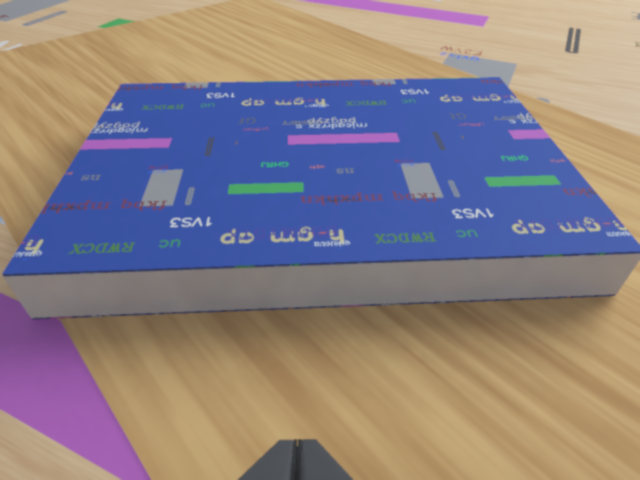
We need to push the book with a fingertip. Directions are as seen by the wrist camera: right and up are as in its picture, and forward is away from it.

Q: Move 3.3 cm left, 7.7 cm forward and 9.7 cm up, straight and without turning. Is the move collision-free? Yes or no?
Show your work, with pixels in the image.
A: Path of the gripper's tip: (298, 462) to (225, 135)
Height above the table: 0.5 cm to 2.4 cm
After 5.1 cm, a finger hits the book at (257, 273).
Answer: No

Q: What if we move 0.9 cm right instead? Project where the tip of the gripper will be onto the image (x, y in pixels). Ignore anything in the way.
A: (335, 462)

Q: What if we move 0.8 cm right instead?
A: (329, 462)
